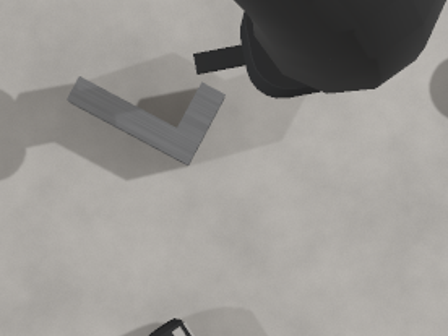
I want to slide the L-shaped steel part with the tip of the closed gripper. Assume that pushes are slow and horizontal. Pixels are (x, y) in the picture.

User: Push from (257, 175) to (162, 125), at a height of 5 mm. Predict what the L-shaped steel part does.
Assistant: It slides along with almost no turn.
